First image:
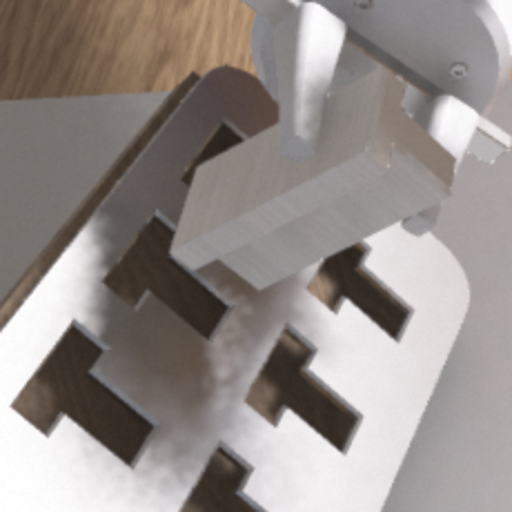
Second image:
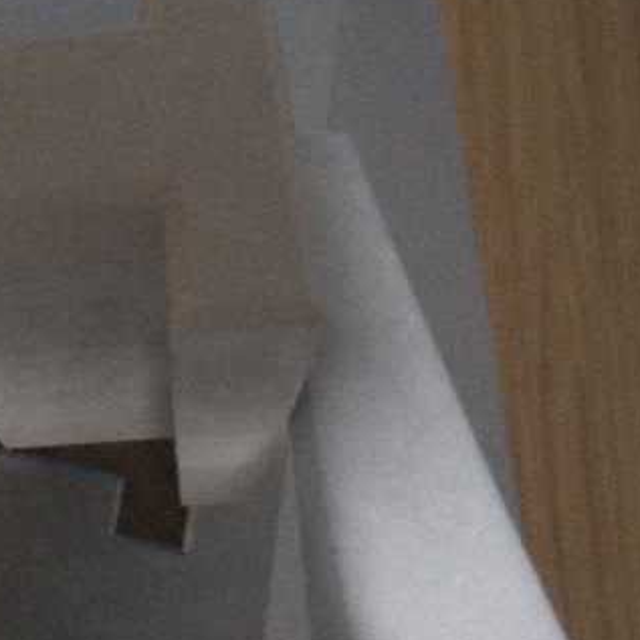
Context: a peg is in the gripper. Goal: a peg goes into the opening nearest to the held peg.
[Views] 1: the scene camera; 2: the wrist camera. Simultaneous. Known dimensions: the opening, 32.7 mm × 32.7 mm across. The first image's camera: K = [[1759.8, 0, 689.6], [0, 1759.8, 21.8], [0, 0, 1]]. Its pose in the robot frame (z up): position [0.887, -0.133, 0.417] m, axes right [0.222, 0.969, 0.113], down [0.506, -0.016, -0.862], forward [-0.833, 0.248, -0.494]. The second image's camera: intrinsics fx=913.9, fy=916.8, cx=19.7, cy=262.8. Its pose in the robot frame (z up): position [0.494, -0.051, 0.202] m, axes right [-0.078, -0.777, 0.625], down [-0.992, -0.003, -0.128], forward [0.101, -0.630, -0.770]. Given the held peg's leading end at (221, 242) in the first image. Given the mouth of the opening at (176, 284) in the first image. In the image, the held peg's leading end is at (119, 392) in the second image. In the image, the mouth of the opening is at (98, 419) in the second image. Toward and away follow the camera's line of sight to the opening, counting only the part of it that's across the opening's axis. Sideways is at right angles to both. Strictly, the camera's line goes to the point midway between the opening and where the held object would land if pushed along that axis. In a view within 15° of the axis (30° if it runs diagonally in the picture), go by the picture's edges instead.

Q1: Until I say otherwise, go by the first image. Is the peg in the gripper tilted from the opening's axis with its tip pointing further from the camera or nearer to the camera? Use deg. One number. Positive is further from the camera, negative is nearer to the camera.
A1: -1
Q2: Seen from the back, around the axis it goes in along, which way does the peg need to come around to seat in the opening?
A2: Clockwise
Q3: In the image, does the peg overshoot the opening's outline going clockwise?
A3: No.
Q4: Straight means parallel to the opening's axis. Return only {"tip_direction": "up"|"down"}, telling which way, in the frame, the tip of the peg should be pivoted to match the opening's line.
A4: {"tip_direction": "down"}
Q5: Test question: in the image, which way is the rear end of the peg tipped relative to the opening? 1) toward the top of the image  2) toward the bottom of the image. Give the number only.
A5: 2
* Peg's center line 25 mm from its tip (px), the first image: (288, 208)
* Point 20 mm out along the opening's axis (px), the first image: (219, 248)
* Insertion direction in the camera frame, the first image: [-0.71, 0.55, 0.43]
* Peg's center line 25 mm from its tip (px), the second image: (104, 334)
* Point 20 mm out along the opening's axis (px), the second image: (110, 393)
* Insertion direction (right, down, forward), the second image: [-0.01, 0.34, 0.94]
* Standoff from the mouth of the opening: 22 mm
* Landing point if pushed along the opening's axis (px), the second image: (104, 421)
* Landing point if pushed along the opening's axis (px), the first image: (174, 281)
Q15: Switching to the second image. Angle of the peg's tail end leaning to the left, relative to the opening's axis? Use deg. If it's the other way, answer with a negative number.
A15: 10
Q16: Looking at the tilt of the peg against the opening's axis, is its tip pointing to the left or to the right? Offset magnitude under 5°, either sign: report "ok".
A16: Right
